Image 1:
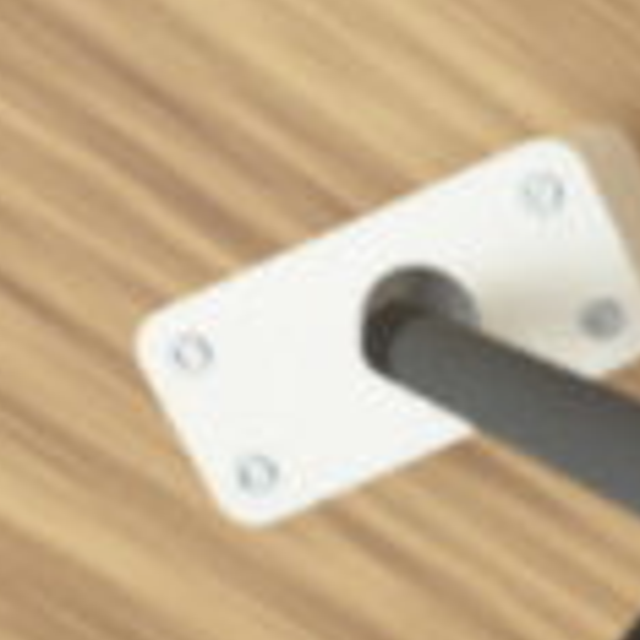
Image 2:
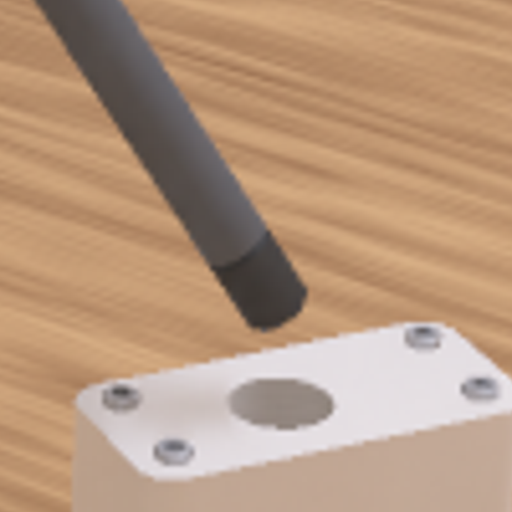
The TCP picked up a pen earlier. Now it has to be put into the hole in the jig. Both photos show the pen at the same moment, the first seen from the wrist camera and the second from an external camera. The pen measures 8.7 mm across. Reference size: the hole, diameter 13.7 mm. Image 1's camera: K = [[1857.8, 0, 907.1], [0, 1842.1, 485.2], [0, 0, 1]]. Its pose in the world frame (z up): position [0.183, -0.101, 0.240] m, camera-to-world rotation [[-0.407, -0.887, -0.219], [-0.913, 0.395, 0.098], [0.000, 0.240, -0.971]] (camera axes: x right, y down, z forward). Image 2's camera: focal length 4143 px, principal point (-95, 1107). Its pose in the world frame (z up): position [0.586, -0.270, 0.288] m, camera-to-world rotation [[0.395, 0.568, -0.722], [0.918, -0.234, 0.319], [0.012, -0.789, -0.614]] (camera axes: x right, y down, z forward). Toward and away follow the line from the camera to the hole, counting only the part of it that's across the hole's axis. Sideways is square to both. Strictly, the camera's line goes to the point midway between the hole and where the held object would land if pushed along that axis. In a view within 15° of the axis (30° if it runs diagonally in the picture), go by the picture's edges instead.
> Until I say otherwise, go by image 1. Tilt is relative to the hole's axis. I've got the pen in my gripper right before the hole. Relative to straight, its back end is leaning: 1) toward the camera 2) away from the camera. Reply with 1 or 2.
1

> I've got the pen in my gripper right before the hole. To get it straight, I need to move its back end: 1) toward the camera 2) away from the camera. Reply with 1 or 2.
2

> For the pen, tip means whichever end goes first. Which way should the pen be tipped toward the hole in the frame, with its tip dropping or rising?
dropping

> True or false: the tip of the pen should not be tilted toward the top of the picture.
True

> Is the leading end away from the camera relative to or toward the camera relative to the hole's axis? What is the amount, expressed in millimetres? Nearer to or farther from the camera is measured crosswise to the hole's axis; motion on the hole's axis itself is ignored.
Toward, 0.9 mm
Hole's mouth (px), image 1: (419, 324)
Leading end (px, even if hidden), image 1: (395, 338)
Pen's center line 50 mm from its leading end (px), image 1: (601, 438)
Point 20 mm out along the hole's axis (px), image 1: (368, 355)
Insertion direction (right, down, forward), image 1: [0.00, -0.24, 0.97]
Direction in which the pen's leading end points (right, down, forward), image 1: [-0.56, -0.23, 0.80]
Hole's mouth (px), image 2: (280, 403)
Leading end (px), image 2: (282, 314)
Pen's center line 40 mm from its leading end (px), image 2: (113, 55)
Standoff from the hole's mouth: 12.7 mm
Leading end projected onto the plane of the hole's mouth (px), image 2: (275, 404)
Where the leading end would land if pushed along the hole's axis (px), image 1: (426, 320)

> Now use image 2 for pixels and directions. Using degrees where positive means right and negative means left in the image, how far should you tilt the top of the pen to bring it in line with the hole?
34°

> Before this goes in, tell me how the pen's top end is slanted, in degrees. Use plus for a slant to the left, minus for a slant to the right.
+34°
